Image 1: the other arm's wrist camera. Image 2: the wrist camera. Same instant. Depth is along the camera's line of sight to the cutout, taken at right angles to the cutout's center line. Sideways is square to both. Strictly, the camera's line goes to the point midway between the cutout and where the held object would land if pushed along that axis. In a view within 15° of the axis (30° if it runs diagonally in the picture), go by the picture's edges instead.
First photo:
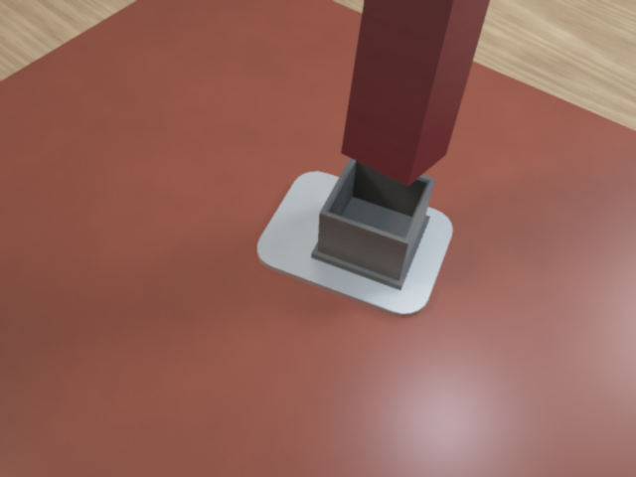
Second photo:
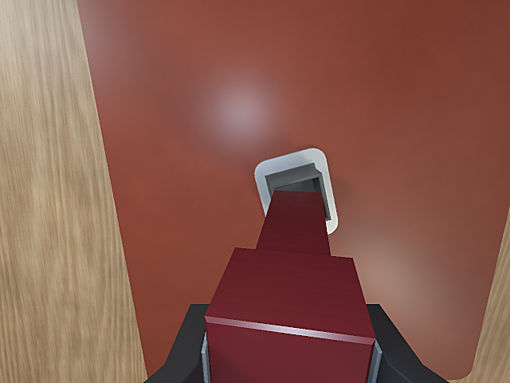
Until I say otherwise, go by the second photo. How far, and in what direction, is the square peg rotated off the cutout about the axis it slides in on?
15 degrees clockwise
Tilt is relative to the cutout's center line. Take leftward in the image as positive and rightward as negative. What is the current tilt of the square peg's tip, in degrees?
-13°
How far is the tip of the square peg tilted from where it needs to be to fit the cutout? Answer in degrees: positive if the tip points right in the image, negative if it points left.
+13°
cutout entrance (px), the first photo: [379, 195]
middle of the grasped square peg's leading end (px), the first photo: [394, 154]
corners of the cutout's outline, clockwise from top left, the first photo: [356, 158], [427, 181], [403, 236], [328, 210]
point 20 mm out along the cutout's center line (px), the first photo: [384, 161]
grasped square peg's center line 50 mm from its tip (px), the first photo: [421, 30]
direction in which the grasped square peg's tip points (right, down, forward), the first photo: [-0.10, 0.76, 0.64]
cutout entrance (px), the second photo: [302, 203]
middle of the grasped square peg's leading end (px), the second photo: [296, 212]
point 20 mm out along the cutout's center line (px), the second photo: [308, 213]
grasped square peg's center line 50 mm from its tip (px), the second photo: [293, 253]
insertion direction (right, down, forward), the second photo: [-0.05, -0.27, 0.96]
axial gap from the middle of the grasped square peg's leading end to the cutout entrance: 17.7 mm
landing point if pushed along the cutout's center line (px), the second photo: [291, 204]
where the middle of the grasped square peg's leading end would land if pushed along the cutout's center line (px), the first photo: [388, 184]
